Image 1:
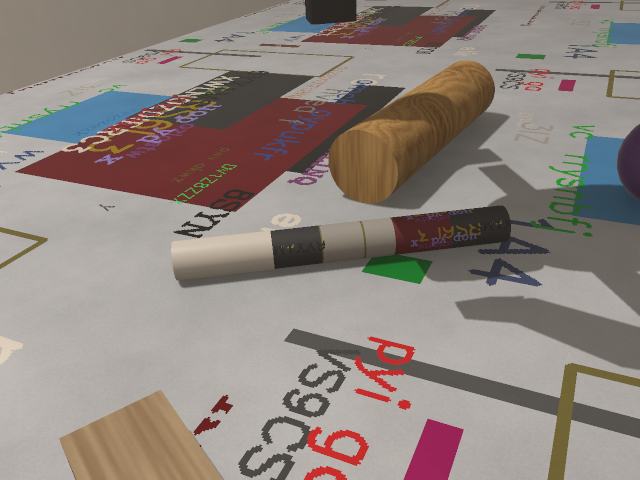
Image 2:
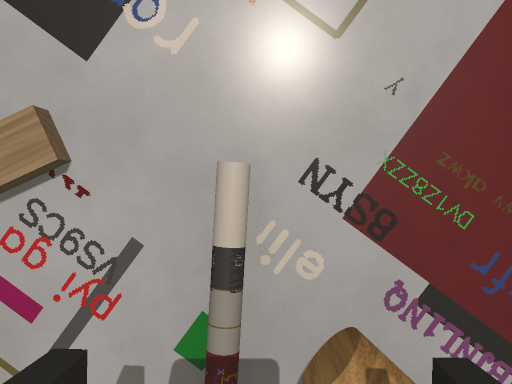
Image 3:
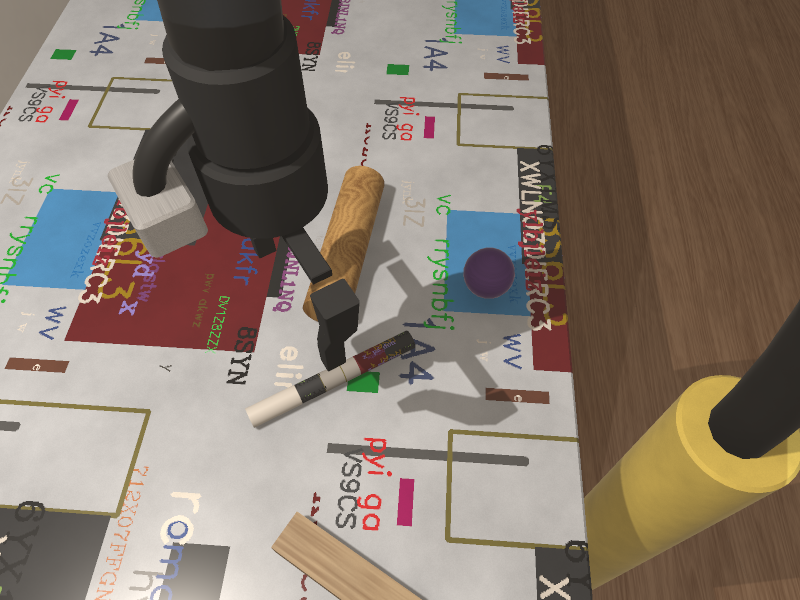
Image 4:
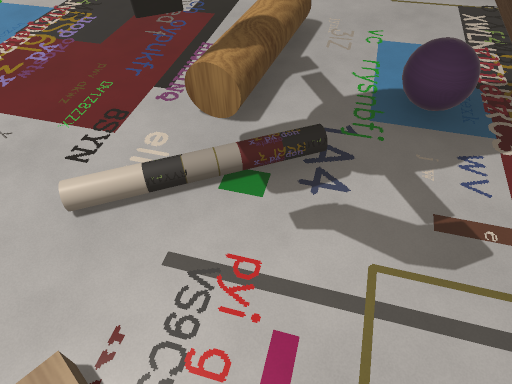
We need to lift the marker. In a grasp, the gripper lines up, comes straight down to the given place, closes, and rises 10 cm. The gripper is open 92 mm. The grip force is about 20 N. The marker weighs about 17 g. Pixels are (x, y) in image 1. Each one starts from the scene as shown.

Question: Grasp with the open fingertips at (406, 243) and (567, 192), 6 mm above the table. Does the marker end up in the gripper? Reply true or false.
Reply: false

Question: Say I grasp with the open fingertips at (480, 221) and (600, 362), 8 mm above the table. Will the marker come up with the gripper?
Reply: No

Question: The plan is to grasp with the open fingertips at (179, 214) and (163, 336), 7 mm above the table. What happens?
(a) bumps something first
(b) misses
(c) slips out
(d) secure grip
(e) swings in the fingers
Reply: d

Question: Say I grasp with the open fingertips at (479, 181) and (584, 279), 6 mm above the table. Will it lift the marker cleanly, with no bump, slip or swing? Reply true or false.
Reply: false

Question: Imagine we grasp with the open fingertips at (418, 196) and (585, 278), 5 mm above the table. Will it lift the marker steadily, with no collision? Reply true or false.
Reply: false

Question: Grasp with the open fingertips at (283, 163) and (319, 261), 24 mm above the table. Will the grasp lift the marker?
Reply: No
